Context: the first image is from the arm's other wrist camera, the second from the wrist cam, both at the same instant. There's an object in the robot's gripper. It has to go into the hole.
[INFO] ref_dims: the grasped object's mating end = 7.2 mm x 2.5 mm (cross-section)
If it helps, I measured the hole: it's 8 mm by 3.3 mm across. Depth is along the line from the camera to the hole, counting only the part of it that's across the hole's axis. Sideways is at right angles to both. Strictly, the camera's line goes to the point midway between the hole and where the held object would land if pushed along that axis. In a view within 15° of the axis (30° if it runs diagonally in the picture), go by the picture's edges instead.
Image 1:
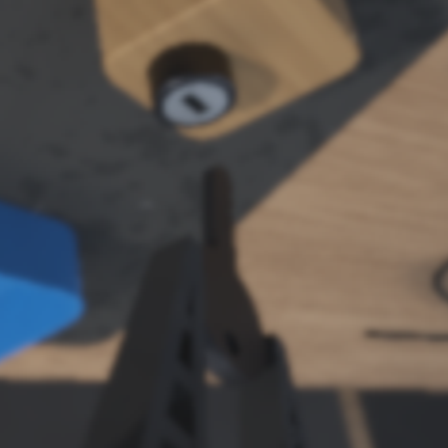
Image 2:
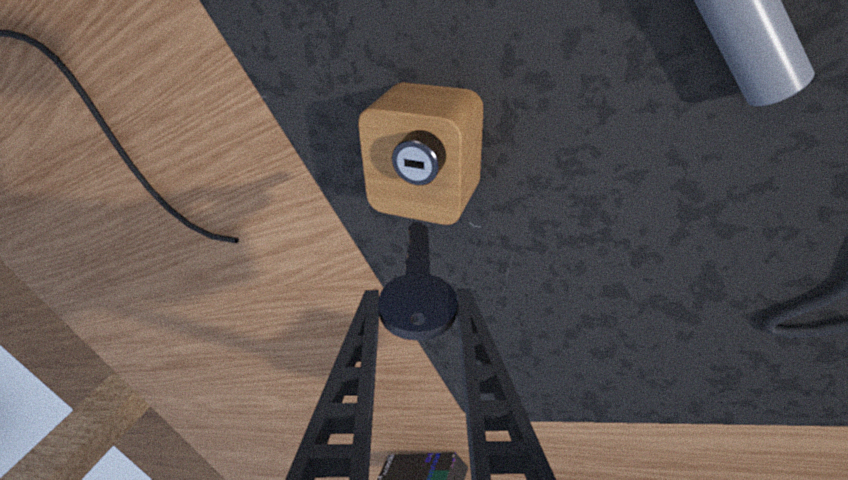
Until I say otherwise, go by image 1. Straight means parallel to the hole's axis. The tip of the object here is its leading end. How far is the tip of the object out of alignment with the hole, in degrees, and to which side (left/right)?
6.9 degrees, right
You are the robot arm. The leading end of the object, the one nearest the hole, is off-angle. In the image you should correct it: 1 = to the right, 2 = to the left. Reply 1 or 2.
2
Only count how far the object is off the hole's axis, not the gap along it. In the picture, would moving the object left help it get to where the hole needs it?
Yes
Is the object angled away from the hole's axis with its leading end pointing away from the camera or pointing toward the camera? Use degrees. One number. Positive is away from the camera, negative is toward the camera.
20.9
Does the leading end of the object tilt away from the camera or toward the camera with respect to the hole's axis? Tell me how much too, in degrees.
Away, 20.9 deg
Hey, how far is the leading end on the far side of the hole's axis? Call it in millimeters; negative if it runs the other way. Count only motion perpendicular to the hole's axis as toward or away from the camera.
-12.7
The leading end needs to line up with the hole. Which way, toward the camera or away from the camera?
Away
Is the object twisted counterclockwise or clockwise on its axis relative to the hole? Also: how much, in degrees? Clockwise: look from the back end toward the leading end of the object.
Clockwise, 2.0 deg
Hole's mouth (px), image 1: (195,104)
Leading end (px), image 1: (219,171)
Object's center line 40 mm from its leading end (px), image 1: (221,342)
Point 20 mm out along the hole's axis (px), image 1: (211,185)
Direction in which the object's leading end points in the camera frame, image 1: [-0.02, -0.64, 0.77]
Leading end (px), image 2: (416,224)
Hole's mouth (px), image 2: (414,164)
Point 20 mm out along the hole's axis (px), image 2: (391,192)
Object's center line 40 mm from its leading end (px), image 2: (418,320)
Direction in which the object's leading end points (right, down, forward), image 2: [-0.02, -0.64, 0.77]
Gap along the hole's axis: 25.1 mm
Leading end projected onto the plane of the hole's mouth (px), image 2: (442,186)
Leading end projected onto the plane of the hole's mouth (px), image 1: (197,64)
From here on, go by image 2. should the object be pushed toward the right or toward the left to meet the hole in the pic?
toward the left
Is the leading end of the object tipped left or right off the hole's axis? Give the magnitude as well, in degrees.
Left, 19.8 deg
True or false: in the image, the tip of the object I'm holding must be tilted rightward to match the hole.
True
